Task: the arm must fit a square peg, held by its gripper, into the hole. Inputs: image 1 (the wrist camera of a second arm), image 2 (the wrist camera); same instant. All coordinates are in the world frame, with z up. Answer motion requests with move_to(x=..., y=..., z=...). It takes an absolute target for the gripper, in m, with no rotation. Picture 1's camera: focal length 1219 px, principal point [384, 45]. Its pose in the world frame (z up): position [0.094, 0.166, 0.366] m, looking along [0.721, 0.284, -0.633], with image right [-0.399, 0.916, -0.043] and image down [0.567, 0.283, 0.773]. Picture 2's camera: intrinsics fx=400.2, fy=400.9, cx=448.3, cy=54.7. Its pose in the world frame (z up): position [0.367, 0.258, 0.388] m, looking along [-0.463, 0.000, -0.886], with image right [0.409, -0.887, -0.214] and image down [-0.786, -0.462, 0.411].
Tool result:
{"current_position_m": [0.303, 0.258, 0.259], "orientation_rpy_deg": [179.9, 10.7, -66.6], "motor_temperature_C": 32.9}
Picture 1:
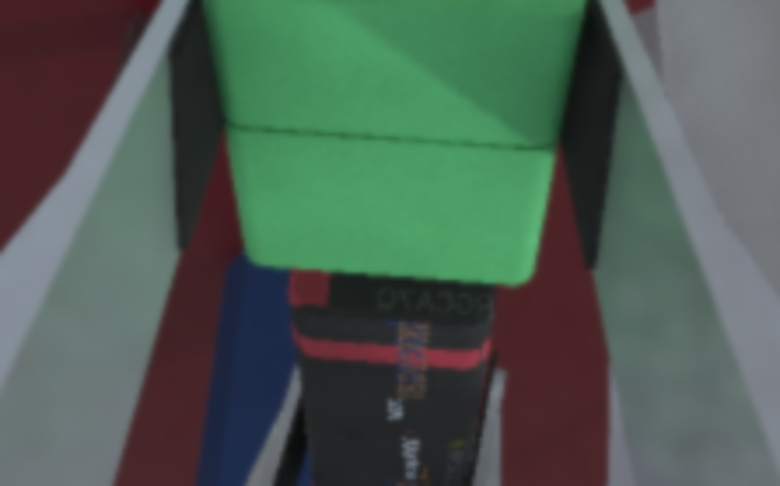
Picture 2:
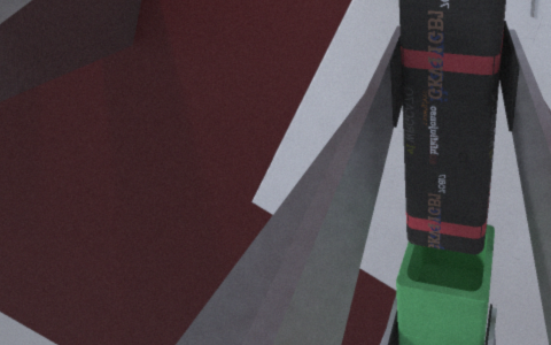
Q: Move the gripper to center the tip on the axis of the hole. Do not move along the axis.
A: move_to(x=0.303, y=0.258, z=0.259)
